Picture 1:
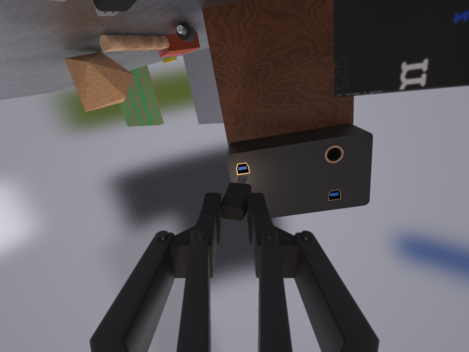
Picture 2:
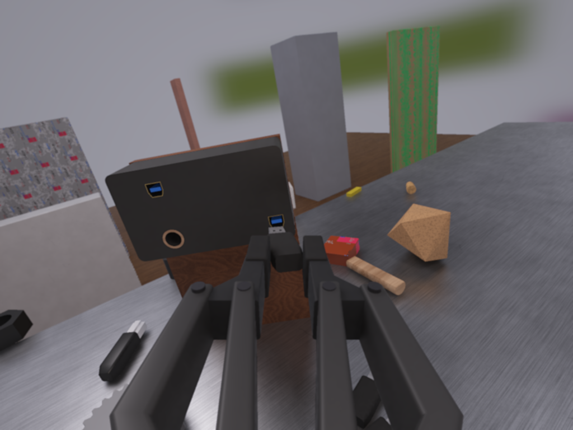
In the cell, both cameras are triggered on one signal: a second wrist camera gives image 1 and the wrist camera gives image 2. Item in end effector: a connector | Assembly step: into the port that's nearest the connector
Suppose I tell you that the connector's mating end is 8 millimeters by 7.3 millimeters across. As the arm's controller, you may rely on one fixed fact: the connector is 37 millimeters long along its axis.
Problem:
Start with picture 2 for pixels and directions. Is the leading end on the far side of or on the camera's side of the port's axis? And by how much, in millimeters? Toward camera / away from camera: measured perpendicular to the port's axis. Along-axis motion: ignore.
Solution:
1.4 mm to the camera's side

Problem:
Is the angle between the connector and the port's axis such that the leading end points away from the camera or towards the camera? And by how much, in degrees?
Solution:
5° away

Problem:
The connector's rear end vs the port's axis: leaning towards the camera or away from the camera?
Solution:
Towards

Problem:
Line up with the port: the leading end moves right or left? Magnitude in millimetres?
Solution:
0.4 mm right

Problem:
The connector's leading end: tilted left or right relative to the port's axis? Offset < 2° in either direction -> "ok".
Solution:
Left

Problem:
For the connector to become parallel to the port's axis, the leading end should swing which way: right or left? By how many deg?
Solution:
10° right

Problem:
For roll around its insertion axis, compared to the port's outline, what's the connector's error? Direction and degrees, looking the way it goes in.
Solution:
Clockwise 10°

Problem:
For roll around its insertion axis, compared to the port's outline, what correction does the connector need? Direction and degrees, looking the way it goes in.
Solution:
Counterclockwise 10°
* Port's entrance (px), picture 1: (242, 168)
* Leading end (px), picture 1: (243, 180)
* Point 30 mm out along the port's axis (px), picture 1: (243, 186)
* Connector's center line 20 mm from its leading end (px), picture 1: (237, 196)
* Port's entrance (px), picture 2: (276, 221)
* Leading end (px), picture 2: (275, 232)
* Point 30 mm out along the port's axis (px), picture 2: (276, 245)
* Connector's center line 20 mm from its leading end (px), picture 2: (282, 247)
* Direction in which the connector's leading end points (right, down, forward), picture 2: [-0.20, -0.31, 0.93]
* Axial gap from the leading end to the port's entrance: 18.1 mm
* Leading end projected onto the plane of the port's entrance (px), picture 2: (276, 219)
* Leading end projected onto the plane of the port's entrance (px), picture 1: (243, 170)
